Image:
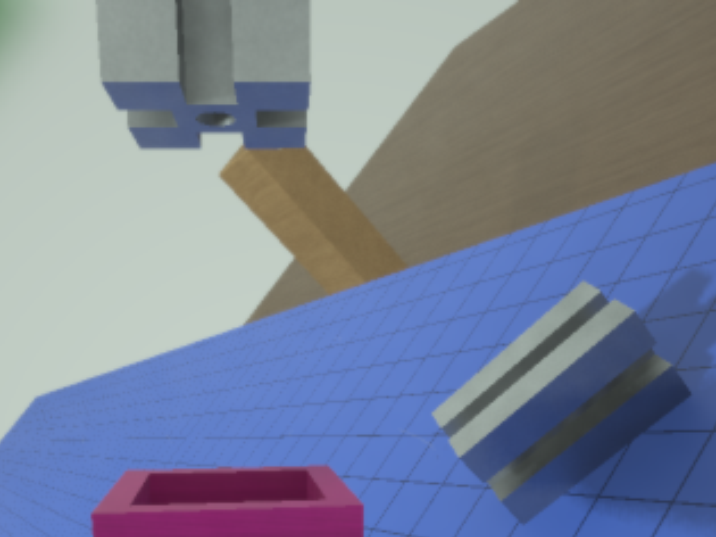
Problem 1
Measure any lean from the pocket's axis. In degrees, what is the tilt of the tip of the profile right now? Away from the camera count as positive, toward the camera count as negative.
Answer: -3°

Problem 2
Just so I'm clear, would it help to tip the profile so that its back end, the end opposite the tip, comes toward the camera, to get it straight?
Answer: Yes
